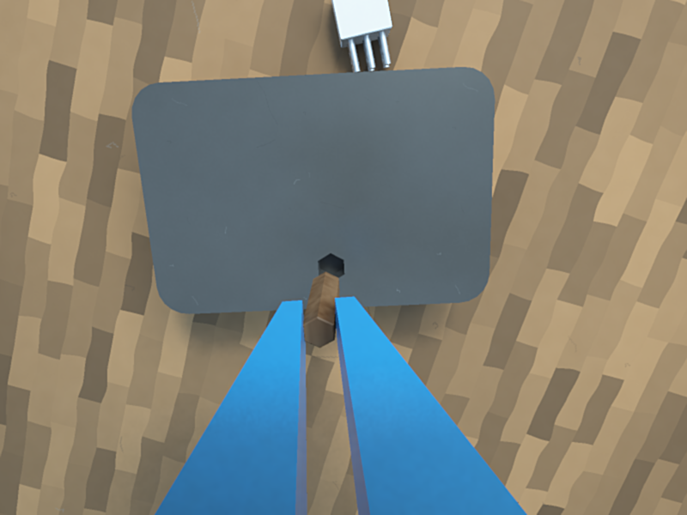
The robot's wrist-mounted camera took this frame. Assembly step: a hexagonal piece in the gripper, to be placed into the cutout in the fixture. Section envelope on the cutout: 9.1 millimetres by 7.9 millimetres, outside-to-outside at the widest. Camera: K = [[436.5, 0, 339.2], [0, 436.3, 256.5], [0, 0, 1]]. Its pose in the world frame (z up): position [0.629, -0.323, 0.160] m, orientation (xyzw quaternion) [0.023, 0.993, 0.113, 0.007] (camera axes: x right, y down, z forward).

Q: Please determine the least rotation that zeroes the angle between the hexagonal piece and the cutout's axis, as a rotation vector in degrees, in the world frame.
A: [9, -2, 0]

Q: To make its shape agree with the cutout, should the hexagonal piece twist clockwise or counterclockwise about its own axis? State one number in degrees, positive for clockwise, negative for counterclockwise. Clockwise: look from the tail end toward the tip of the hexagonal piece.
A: 0

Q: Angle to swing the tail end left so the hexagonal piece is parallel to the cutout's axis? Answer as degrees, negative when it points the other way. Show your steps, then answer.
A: Tip at (326, 284)
20 mm back along its center line: (320, 322)
If it were straight, that would be at (323, 310)
The difference has a component of 3.0 px left
At about 4.49 px/mm, that's 3.0 / 4.49 = 0.7 mm
Its tail end leans asin(0.7 / 20) = 2° that way, so its tip points right
Answer: -2

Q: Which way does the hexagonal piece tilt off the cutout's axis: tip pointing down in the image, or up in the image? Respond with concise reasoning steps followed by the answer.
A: Tip at (326, 284)
20 mm back along its center line: (320, 322)
If it were straight, that would be at (323, 310)
The difference has a component of 12.7 px down in the image
At about 4.24 px/mm, that's 12.7 / 4.24 = 3.0 mm
Its tail end leans asin(3.0 / 20) = 9° that way, so its tip points up in the image
Answer: Up

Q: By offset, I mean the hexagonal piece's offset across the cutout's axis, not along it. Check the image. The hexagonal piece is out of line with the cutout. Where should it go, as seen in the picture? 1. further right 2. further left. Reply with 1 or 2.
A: 1

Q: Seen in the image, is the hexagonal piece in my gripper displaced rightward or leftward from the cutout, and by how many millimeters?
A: Leftward, 0.8 mm

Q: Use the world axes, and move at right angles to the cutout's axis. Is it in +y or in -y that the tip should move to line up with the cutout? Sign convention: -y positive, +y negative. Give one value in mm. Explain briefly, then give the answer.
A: Move right ≈ 0.8 mm, along [-1.00, 0.05, 0.00]
Move down in the image ≈ -0.5 mm, along [0.05, 1.00, 0.00]
y: 0.8 × 0.05 + -0.5 × 1.0 = -0.5 mm
Answer: +0.5

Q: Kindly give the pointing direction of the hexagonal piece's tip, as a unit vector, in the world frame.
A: [-0.04, -0.15, -0.99]

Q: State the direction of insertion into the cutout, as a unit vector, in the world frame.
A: [0.00, 0.00, -1.00]

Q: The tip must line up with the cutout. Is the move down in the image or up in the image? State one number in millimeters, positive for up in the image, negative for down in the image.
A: +0.5

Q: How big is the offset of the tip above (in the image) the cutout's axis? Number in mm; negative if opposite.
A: -0.5

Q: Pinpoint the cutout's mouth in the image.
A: (331, 267)

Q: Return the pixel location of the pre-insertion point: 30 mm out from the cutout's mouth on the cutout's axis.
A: (327, 299)

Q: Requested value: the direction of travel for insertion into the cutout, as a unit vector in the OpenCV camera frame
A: [0.01, -0.22, 0.97]

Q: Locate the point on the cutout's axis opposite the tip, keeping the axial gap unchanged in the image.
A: (329, 282)

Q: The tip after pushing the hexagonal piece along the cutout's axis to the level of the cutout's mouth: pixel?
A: (328, 269)
